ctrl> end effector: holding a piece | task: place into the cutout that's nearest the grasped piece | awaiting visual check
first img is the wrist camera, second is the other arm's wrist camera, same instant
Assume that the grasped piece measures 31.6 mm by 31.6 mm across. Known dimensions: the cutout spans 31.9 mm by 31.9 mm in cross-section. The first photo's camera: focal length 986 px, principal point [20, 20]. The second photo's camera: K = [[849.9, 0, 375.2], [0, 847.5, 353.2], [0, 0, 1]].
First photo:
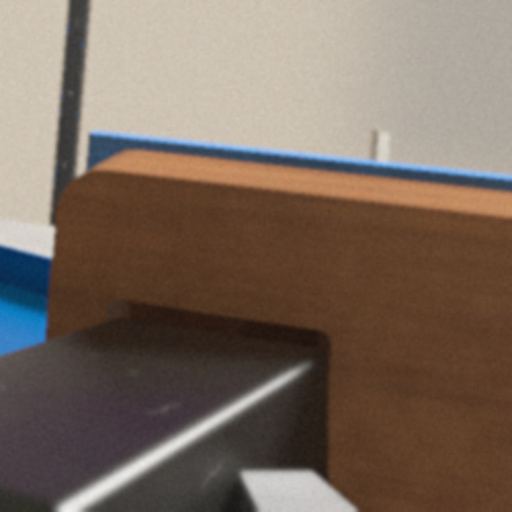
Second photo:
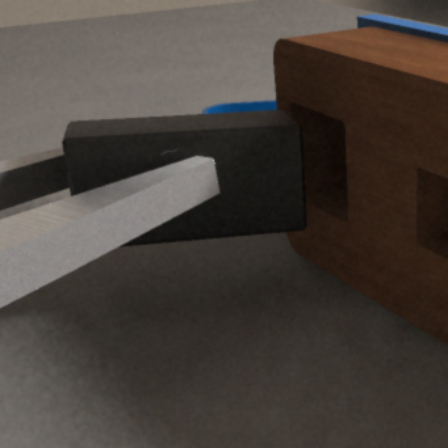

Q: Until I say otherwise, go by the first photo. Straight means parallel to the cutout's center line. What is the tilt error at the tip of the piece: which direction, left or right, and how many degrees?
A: Right, 20°

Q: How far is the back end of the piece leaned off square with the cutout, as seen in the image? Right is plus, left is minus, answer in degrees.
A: -20°

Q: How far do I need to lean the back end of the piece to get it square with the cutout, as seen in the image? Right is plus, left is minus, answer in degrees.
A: 20°

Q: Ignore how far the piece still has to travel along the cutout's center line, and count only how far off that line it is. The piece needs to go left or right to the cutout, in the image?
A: Left

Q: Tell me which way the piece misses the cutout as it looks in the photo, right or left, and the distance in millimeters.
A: Right, 1.3 millimeters

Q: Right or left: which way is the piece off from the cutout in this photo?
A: It's off to the right.

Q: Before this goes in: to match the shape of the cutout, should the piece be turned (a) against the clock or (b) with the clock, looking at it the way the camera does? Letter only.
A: b

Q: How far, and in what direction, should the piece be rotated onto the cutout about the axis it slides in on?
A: 5 degrees clockwise
